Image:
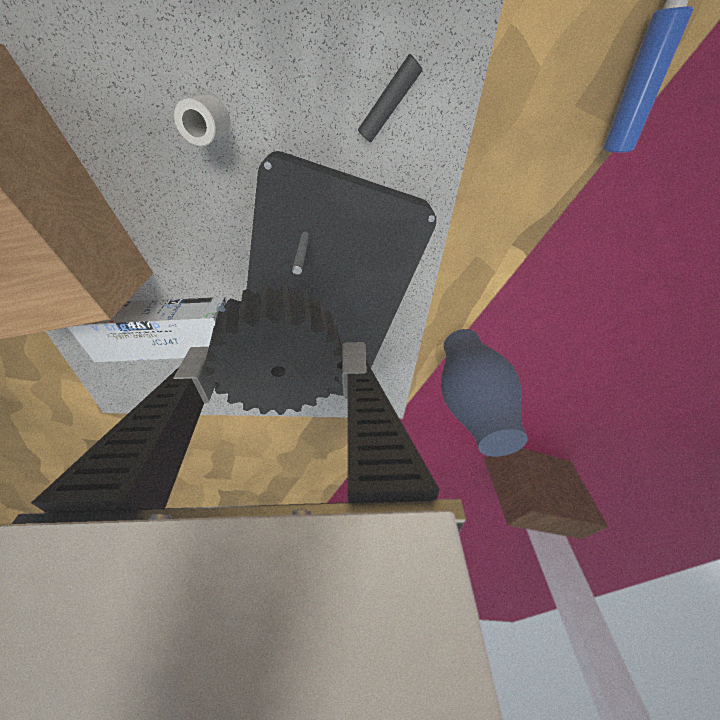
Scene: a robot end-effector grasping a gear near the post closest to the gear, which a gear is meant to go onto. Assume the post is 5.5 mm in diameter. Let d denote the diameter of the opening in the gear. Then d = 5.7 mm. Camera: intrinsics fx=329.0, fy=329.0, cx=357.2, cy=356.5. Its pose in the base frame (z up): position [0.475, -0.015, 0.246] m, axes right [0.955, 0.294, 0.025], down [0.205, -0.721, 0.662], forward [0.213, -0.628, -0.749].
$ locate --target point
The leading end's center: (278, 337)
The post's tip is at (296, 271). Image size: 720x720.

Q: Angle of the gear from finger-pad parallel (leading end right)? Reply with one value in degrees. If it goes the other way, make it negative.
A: -9
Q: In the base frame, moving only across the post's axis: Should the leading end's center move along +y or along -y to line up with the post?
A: +y
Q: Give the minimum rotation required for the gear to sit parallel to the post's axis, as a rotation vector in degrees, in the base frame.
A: [2, -9, 0]
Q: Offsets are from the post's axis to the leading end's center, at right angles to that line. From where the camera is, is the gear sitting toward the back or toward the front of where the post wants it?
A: back
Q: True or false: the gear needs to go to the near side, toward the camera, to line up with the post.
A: True
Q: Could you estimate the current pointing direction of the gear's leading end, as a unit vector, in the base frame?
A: [-0.15, -0.04, -0.99]
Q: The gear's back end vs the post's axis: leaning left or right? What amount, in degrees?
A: Right, 9 degrees
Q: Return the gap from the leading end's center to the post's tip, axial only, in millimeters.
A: 58.8 mm
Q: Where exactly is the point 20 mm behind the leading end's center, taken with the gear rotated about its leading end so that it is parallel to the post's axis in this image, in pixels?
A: (270, 369)
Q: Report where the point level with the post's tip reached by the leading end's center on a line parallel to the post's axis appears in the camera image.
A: (294, 274)
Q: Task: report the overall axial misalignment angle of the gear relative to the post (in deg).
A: 9 degrees
